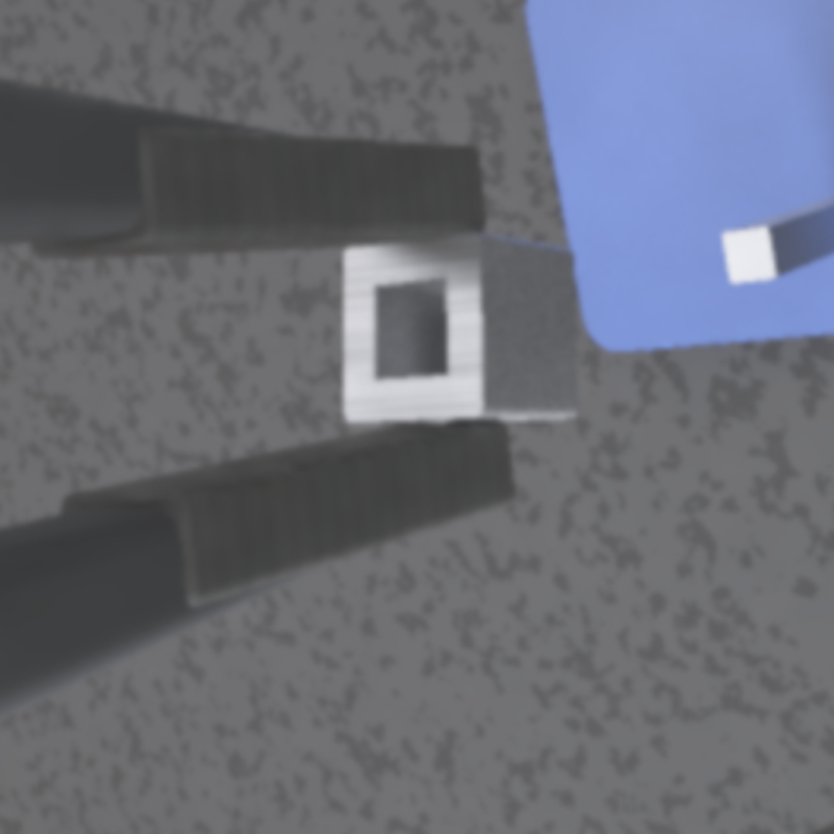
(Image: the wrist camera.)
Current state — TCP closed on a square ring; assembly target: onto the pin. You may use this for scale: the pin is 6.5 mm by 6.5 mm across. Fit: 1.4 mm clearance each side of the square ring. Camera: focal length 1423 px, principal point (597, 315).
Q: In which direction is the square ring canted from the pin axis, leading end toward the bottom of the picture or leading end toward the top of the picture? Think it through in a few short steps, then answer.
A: Leading end at (510, 337)
10 mm back along its center line: (448, 332)
If it were straight, that would be at (450, 359)
The difference has a component of 26.2 px toward the top of the picture
At about 10.19 px/mm, that's 26.2 / 10.19 = 2.6 mm
Its tail end leans asin(2.6 / 10) = 15° that way, so its leading end points toward the bottom of the picture
So: down
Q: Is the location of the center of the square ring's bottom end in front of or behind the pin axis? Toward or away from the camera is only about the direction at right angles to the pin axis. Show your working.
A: Leading end at (510, 337), pin at (749, 255)
Gap along the axis ≈ 44.9 mm
Pushed straight on, it lands at (713, 263)
Its miss has a component of 35.8 px away from the viewer
Scale that way ≈ 6.82 px/mm
Offset = 35.8 / 6.82 = 5.2 mm
So: behind
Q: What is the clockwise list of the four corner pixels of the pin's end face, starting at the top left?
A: (722, 233), (767, 227), (776, 277), (731, 282)
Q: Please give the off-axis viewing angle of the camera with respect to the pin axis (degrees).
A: 29 degrees
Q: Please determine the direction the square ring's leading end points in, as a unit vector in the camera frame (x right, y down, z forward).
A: [0.55, 0.06, 0.83]
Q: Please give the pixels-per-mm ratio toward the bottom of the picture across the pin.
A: 7.8
